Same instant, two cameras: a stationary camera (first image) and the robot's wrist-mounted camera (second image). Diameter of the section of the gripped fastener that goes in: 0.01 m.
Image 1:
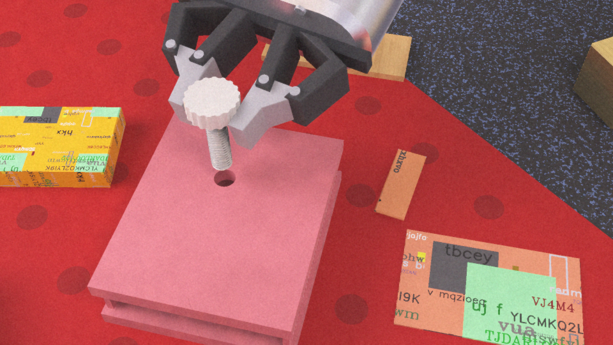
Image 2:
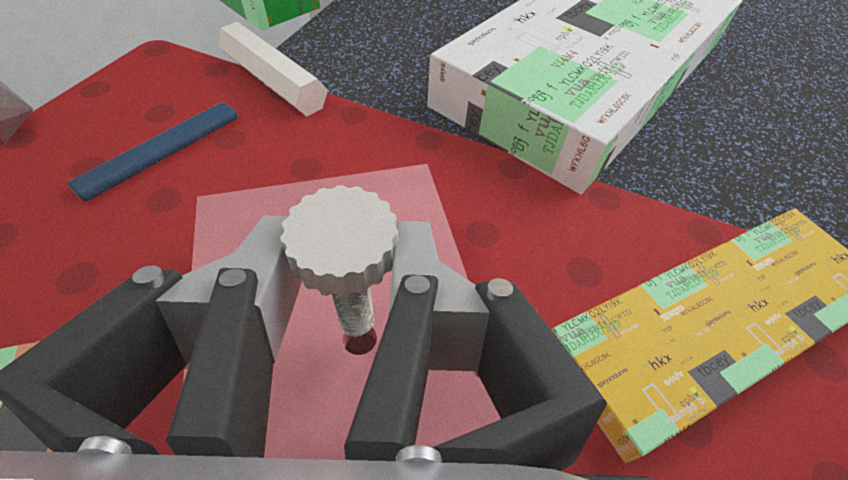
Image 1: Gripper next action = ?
It's lined up and straight, so slide it straight in.
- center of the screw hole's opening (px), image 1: (224, 178)
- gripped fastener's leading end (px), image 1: (222, 162)
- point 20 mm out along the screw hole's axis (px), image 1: (220, 151)
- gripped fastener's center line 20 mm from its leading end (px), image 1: (217, 134)
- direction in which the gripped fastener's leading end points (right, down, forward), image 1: [0.01, 0.63, 0.78]
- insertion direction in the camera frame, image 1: [0.00, 0.63, 0.78]
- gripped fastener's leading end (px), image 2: (356, 321)
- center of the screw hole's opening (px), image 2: (359, 338)
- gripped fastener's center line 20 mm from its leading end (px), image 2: (350, 285)
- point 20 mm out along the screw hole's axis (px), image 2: (354, 308)
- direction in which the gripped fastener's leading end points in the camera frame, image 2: [-0.04, 0.59, 0.80]
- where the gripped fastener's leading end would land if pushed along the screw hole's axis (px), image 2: (359, 337)
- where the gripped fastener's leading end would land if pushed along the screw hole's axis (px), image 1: (224, 178)
